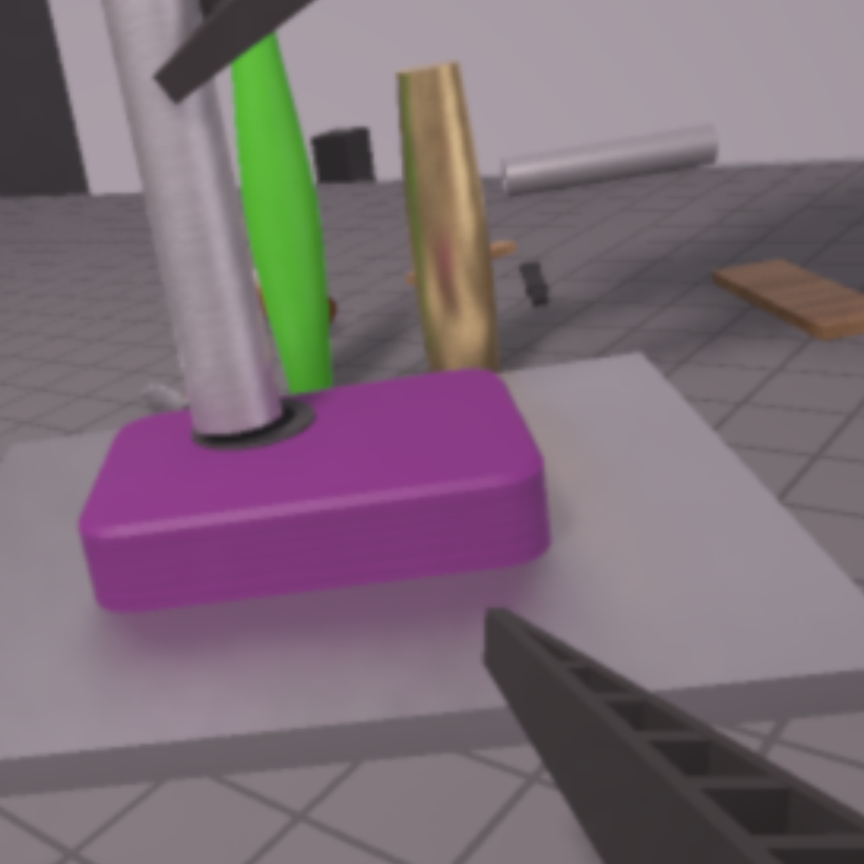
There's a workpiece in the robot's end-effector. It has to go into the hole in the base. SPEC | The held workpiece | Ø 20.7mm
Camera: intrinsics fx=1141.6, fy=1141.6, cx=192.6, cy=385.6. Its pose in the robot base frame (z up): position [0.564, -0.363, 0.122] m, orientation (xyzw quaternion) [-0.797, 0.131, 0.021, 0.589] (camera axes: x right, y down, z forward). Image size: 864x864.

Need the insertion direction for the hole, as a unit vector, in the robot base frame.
[0.00, 0.00, -1.00]

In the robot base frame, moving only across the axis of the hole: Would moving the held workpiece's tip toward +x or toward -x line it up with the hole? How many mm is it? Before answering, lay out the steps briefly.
Move to the right ≈ 3.2 mm, along [0.99, -0.17, 0.00]
Move further from the camera ≈ 5.6 mm, along [0.17, 0.99, 0.00]
x: 3.2 × 0.99 + 5.6 × 0.17 = 4.1 mm
So: +x, 4.1 mm

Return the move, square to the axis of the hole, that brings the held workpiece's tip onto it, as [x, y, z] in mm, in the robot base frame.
[4.1, 5.0, 0.0]

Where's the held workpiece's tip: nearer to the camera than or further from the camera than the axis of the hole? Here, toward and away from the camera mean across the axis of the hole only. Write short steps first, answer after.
Leading end at (238, 419), hole at (252, 420)
Gap along the axis ≈ 3.0 mm
Pushed straight in, it lands at (240, 431)
Its miss has a component of 8.2 px nearer to the camera
Scale that way ≈ 1.47 px/mm
Offset = 8.2 / 1.47 = 5.6 mm
So: nearer

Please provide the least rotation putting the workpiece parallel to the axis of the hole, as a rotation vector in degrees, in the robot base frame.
[5, 0, 0]

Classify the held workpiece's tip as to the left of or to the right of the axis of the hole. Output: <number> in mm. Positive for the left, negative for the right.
+3.2

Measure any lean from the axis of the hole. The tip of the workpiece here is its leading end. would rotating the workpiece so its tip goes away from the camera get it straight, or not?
yes

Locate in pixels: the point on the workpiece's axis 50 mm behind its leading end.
(193, 208)

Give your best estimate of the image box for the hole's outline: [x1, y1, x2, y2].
[209, 404, 295, 438]

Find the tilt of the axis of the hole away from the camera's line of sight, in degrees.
70 degrees

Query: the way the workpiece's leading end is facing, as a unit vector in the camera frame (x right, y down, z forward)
[0.21, 0.95, 0.23]

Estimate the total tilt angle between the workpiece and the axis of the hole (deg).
5 degrees
